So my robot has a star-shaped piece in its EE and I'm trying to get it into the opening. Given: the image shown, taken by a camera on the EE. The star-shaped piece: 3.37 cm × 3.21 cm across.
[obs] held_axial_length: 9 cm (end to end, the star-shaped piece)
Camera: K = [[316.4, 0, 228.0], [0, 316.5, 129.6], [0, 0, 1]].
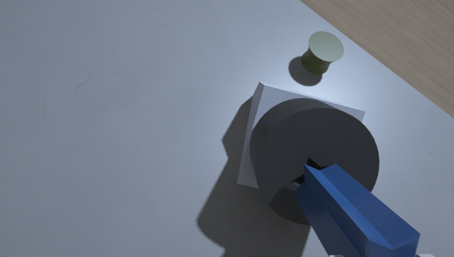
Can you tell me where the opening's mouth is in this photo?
(316, 180)

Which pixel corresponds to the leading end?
(318, 184)

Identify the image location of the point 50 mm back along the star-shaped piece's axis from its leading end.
(348, 220)

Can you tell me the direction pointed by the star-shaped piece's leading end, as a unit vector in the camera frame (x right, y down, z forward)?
[-0.02, -0.19, 0.98]

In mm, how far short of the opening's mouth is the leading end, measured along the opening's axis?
7.0 mm

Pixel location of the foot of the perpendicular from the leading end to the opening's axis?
(319, 184)

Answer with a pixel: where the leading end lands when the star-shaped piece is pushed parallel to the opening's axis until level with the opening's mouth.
(315, 180)

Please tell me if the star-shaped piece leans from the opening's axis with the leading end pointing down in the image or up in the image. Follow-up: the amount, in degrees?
Down, 2 degrees

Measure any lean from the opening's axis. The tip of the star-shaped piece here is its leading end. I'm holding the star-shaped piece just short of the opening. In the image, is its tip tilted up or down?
Down

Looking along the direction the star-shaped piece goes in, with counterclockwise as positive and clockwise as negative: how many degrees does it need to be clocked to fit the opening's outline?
-14°

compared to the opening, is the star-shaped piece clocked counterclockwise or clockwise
counterclockwise

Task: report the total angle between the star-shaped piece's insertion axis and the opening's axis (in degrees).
2 degrees
